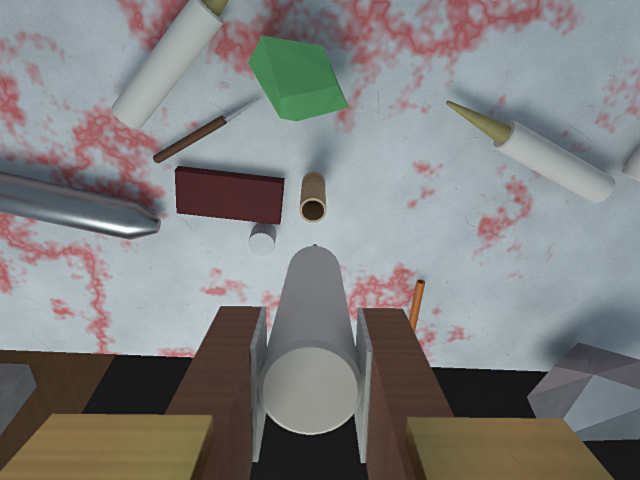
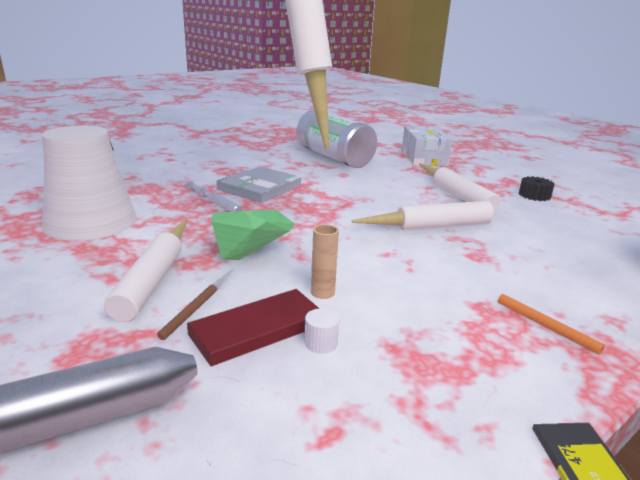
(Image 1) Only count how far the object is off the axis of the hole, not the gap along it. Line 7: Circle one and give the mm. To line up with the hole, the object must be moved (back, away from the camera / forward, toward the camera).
Back, away from the camera, 3.9 mm

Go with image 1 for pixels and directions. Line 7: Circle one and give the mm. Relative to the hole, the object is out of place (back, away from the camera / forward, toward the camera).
Forward, toward the camera, 3.9 mm

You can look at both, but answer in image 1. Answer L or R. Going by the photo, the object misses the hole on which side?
R

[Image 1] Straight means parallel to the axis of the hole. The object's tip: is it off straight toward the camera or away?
Away, by 17°.

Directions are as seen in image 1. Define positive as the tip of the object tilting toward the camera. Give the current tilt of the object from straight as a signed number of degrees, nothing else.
-17
